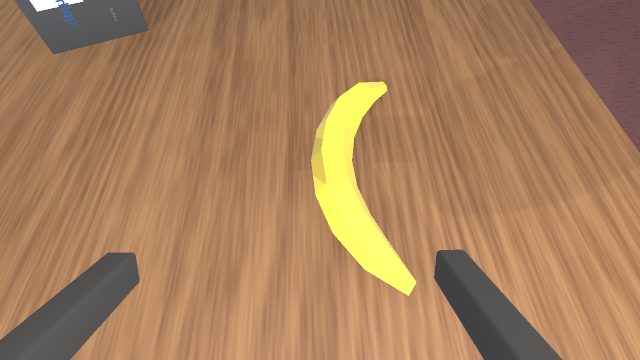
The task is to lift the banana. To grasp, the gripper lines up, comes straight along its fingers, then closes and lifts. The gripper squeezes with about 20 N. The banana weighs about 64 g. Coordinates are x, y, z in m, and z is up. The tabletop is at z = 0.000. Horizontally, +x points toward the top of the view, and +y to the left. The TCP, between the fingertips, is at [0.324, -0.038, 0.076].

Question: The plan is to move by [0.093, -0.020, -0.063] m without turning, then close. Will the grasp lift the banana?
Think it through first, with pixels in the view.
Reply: Open fingertips: [253, 164] and [411, 163]
Their height above the table: 0.012 m
Way in: clear.
The fingers overlap it by 0.024 m from their tips.
Width at the pads: 0.027 m
Once gripped, the pads press on it about 10° from head-on.
Weight: about 64 g
Center of mass: [347, 161]
The pads can hold that.
Answer: Yes

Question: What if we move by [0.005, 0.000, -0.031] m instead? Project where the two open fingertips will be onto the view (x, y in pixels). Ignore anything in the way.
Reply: [172, 281] and [412, 279]

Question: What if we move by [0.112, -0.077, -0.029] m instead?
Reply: [341, 104] and [511, 104]

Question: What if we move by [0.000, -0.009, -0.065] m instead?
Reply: [210, 313] and [415, 311]

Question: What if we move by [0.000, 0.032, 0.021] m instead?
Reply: [3, 241] and [349, 239]

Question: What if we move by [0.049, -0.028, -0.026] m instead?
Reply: [247, 190] and [457, 189]

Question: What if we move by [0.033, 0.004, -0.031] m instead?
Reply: [178, 223] and [395, 222]
